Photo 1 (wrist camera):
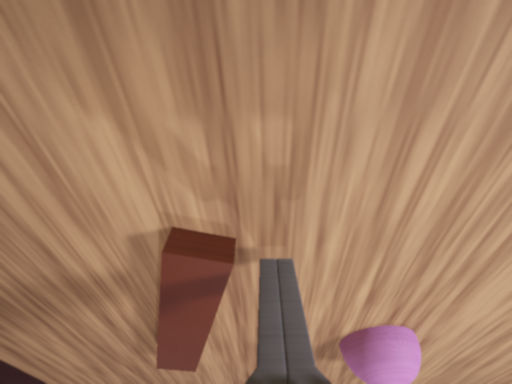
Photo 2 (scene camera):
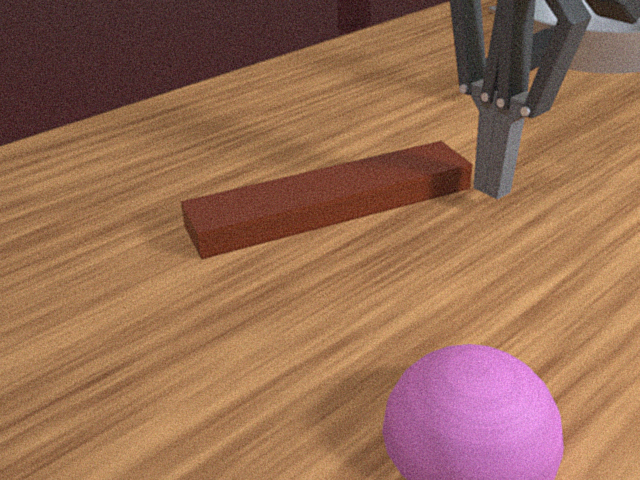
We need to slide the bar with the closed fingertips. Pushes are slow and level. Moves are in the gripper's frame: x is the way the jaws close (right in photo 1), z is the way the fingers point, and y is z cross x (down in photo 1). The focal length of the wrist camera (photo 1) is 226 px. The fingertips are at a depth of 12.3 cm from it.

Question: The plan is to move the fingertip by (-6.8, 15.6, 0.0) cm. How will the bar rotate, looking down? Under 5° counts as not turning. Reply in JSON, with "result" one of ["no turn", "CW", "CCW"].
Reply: {"result": "no turn"}
